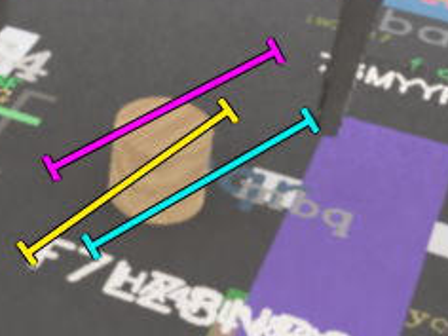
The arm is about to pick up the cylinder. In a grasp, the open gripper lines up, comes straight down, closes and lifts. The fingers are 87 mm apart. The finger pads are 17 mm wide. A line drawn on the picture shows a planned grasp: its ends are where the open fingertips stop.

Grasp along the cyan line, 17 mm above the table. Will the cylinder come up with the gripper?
No.
